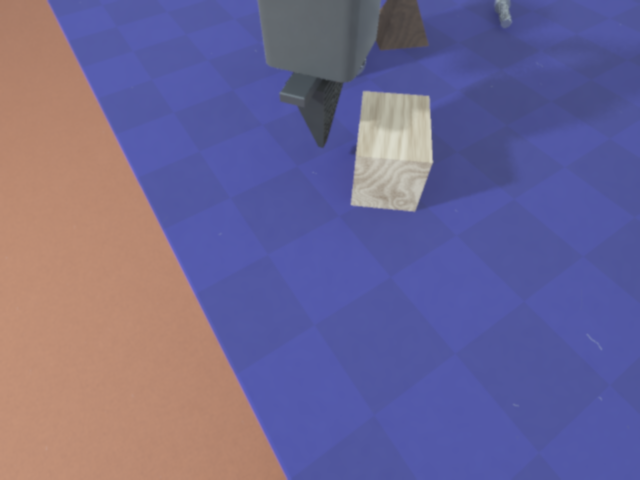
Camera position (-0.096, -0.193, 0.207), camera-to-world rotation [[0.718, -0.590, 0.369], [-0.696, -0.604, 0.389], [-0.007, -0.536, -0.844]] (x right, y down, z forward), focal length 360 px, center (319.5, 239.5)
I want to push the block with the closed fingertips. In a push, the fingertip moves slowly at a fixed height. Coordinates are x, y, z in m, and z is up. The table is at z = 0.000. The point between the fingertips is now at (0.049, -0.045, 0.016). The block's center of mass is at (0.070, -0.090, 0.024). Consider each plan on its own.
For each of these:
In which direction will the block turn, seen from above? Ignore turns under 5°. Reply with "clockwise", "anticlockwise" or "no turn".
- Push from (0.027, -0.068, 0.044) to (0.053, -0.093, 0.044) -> anticlockwise
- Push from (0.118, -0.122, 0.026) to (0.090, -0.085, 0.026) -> anticlockwise
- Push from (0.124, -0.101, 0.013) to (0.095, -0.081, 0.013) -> anticlockwise
